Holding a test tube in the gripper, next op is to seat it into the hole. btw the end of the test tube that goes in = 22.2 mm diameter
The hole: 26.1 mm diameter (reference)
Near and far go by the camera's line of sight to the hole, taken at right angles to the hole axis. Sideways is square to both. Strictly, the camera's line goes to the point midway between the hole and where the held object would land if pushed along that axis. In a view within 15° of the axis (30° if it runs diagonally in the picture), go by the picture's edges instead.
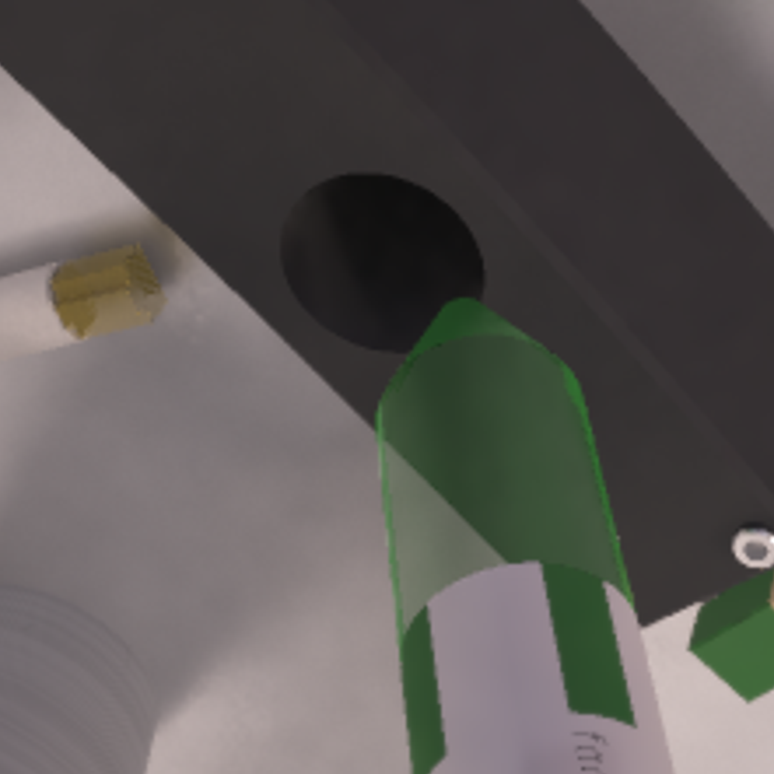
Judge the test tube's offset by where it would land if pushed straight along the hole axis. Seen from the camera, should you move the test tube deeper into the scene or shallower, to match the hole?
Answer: Deeper
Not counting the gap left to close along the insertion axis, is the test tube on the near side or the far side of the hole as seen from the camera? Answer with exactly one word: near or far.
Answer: near
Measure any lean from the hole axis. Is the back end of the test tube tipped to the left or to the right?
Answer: right
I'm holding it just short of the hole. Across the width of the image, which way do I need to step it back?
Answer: To the left.
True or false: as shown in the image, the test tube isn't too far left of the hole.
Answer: True
